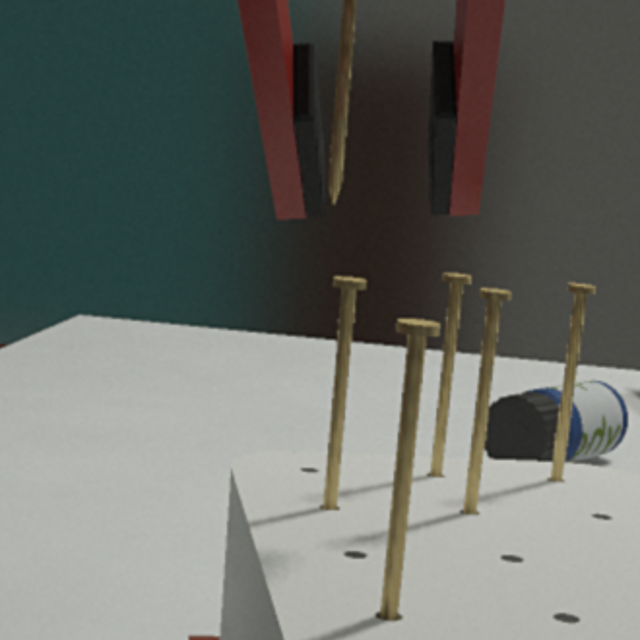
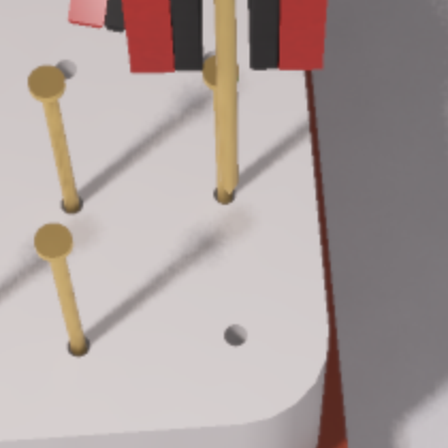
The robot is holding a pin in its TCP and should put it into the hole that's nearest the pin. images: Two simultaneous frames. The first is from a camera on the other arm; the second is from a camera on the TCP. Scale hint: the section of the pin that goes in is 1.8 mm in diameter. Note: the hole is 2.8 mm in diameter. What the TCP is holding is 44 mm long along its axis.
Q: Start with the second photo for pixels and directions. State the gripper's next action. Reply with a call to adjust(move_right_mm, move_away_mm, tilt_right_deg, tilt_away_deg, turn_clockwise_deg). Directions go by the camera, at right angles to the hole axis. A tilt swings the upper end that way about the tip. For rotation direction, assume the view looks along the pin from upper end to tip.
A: adjust(0.3, 0.0, 0, 0, 0)
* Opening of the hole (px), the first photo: [309, 470]
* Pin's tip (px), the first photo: [333, 204]
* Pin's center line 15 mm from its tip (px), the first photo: [342, 87]
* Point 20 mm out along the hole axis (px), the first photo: [321, 329]
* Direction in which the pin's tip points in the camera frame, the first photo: [-0.10, 0.97, 0.24]
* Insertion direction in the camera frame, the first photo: [-0.10, 0.97, 0.24]
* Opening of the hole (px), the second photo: [235, 335]
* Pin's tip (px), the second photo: [229, 192]
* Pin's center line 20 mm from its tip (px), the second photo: [227, 89]
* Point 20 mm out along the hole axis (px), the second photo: [233, 264]
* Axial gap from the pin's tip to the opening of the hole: 37 mm
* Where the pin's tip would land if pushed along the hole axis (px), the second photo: [233, 335]
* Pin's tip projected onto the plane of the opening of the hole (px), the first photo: [311, 470]
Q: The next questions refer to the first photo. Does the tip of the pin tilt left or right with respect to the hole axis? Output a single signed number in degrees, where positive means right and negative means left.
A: 0.0
